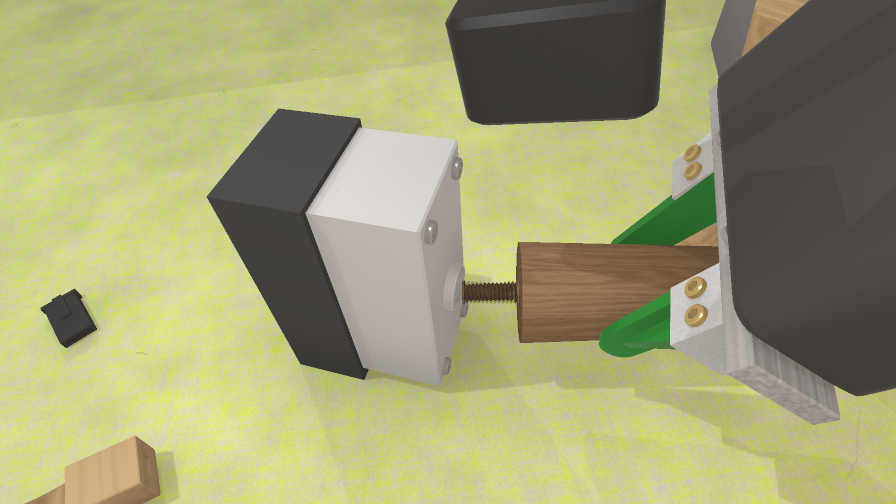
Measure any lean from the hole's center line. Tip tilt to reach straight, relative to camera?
7° away from the camera.
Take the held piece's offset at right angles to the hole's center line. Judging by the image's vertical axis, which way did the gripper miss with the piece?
Down
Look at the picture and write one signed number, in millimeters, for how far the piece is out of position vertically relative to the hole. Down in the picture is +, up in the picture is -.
+1.2 mm
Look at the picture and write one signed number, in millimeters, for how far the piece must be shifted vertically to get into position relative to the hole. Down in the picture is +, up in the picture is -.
-1.2 mm
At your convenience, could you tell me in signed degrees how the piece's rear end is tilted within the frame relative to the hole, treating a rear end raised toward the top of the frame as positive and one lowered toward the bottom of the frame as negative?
+11°
